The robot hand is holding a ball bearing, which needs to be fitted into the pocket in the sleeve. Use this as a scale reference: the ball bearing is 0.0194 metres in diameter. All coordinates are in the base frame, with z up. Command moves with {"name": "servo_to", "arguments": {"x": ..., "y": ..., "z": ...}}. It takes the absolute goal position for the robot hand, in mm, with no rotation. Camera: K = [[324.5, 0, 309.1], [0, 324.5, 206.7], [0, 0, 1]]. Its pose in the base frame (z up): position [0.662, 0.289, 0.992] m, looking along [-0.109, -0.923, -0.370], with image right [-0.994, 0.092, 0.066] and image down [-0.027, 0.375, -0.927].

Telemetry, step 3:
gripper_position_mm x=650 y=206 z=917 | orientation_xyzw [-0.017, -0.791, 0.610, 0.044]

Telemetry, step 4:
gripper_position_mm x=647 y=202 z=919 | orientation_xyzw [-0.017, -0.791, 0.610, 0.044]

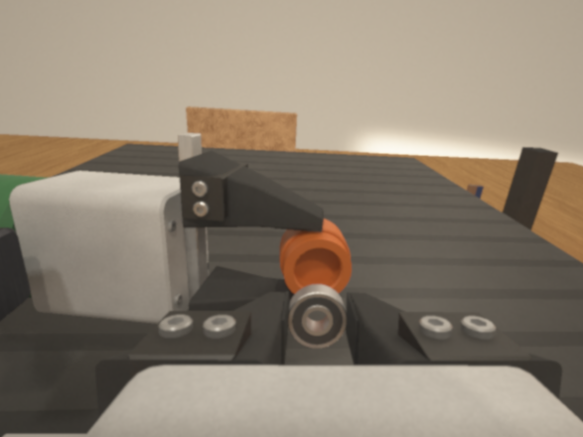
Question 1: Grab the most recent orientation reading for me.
[-0.017, -0.791, 0.610, 0.044]
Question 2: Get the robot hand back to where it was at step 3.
{"name": "servo_to", "arguments": {"x": 650, "y": 206, "z": 917}}
